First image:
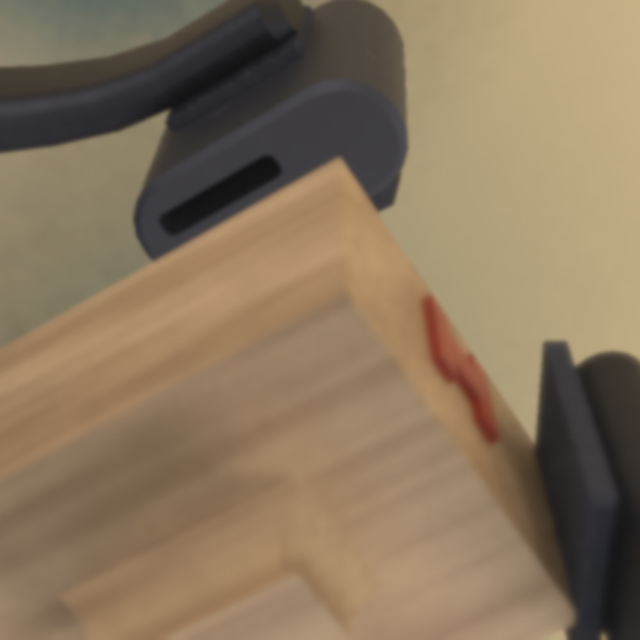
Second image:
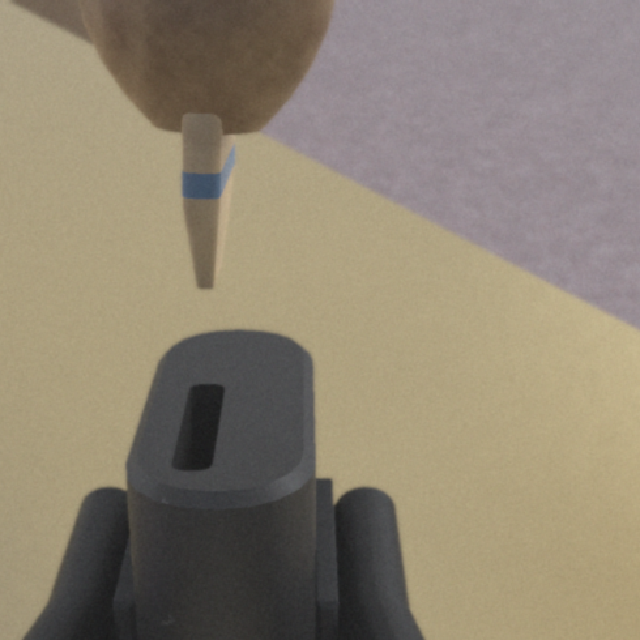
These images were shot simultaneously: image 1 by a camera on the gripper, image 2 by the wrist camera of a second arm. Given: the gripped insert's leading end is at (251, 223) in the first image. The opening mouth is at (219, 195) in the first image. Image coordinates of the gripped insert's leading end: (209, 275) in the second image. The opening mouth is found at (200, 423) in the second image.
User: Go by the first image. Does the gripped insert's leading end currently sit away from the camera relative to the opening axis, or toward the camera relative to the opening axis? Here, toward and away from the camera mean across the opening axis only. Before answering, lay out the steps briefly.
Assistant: The first image: tip at (251, 223), opening at (219, 195)
The second image: tip at (209, 275), opening at (200, 423)
Let g be the gap along the axis, d the offset away from the first image's camera, and s the offset to the right in the first image
s ≈ 4.1 mm
In the first image it looks 2.0 mm out along the axis: 0.44 g + 0.9 d - 0.03 s = 2.0
In the second image it looks 12.3 mm out along the axis: 0.9 g - 0.35 d + 0.27 s = 12.3
Solving: g = 11.2 mm, d = -3.1 mm
Answer: Toward

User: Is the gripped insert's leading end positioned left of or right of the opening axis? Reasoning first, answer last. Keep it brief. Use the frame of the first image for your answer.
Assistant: Tip at (251, 223), opening at (219, 195)
Gap along the axis ≈ 11.3 mm
Pushed straight in, it lands at (259, 179)
Its miss has a component of 35.7 px right
Scale that way ≈ 8.71 px/mm
Offset = 35.7 / 8.71 = 4.1 mm
Answer: Right

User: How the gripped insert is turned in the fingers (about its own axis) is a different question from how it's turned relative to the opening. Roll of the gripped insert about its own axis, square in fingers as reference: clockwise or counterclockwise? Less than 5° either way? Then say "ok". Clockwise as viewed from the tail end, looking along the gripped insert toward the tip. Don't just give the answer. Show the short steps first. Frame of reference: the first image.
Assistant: Across its tip, its midline runs from (220, 240) to (281, 205)
Square in the fingers, that would run from (214, 223) to (287, 222)
So it's rolled about 32° counterclockwise
Answer: Counterclockwise

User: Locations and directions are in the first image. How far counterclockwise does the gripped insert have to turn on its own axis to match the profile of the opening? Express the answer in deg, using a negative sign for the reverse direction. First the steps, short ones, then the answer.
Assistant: Across its tip, its midline runs from (220, 240) to (281, 205)
Matched to the opening, that would run from (221, 240) to (281, 205)
So it's rolled about 1° clockwise
Answer: 1

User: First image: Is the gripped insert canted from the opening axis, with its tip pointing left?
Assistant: Yes
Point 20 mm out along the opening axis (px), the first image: (197, 279)
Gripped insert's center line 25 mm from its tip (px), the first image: (240, 350)
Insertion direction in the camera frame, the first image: [0.05, -0.42, 0.90]
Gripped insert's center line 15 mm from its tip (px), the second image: (211, 93)
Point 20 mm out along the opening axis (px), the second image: (190, 188)
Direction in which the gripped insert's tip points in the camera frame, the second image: [-0.04, 0.94, 0.35]
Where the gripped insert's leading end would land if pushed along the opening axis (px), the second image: (213, 397)

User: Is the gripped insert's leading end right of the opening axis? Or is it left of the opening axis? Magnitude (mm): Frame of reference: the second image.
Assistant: 1.2 mm right

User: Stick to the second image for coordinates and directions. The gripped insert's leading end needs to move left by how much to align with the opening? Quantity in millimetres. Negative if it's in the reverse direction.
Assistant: 1.2

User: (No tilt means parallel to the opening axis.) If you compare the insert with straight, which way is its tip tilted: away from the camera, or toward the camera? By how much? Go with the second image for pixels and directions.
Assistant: Toward the camera, 2 degrees

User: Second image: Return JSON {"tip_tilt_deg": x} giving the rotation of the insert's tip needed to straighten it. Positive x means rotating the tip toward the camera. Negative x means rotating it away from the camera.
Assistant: {"tip_tilt_deg": -2}

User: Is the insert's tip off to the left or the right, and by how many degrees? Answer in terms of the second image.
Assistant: The left, 2°

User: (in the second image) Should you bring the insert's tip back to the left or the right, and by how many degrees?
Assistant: The right, 2°
